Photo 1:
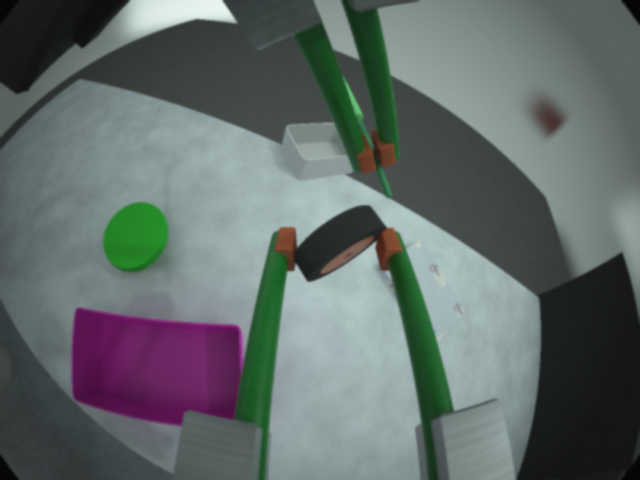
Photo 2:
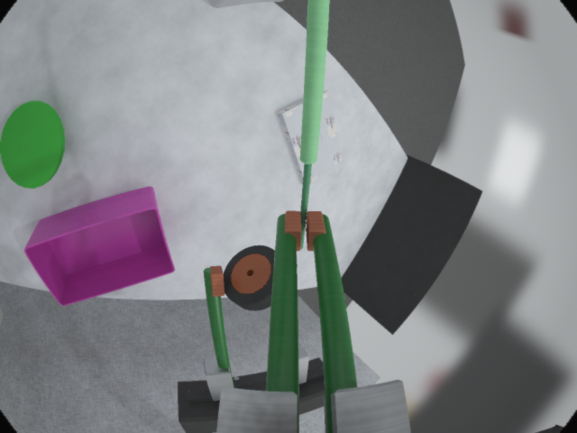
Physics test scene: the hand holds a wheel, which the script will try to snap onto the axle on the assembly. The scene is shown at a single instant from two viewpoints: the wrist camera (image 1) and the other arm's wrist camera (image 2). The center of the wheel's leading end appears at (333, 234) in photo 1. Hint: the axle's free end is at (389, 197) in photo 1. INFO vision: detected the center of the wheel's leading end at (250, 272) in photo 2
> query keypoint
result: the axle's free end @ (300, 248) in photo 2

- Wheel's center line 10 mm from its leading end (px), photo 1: (345, 251)
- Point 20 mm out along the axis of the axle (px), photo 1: (401, 233)
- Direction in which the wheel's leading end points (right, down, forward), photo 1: [-0.53, -0.80, 0.27]
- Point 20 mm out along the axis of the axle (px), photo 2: (298, 266)
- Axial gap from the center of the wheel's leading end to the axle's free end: 13.7 mm
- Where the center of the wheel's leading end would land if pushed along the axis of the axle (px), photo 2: (247, 259)
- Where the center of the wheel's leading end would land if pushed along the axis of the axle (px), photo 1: (326, 207)

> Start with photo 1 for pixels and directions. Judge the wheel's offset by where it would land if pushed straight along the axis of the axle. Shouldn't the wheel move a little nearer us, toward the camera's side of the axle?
No

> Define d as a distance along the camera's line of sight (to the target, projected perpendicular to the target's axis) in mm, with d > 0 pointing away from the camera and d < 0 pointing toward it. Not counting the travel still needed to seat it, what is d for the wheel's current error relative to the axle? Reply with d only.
-9.2

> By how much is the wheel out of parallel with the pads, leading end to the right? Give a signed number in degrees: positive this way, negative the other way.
-33

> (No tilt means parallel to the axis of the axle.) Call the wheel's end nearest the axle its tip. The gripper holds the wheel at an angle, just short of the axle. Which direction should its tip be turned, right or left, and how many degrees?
Right, 20 degrees

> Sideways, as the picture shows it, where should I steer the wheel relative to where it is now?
Further right

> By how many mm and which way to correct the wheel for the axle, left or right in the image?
31.3 mm right

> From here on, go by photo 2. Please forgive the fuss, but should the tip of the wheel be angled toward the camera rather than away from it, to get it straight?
No

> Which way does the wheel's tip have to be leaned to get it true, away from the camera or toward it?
Away
